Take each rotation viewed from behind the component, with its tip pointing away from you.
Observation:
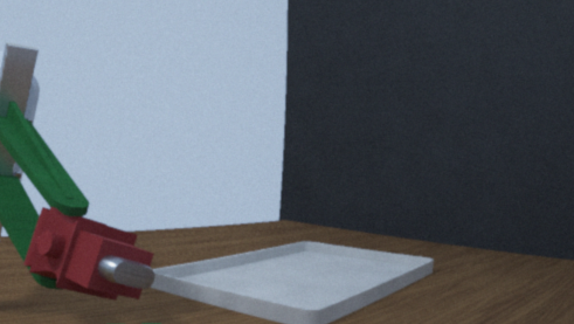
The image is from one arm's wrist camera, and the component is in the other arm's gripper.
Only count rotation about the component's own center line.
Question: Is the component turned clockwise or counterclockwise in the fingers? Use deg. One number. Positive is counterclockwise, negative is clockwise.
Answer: 16
